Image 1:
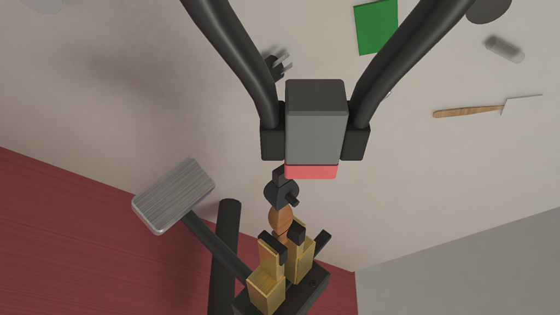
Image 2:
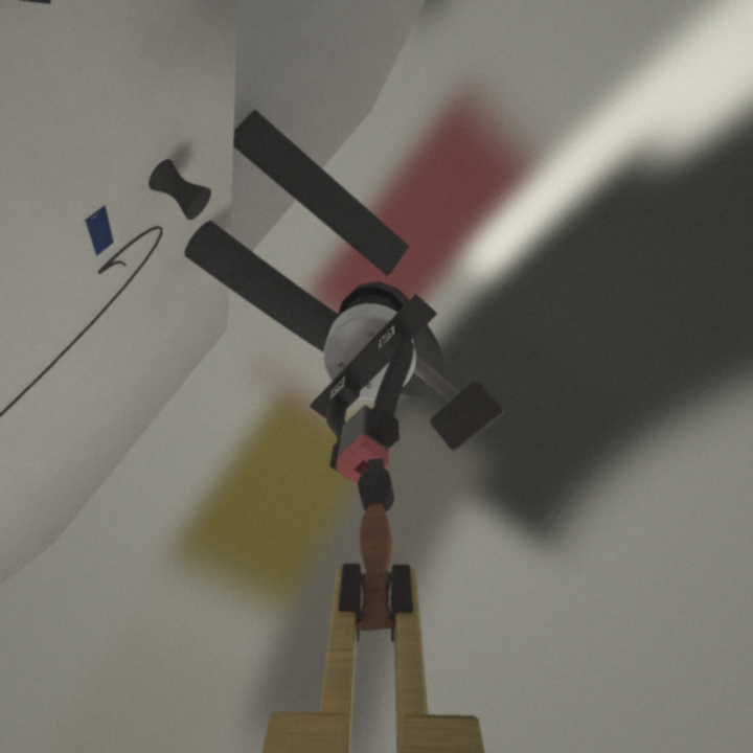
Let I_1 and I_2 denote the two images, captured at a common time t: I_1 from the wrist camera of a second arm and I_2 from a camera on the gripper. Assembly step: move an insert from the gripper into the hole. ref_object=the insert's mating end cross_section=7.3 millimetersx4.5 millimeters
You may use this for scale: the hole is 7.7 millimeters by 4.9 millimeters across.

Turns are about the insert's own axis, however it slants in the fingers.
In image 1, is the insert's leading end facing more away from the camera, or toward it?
Toward
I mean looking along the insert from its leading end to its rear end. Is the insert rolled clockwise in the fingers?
Yes
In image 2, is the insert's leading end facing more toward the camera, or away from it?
Away
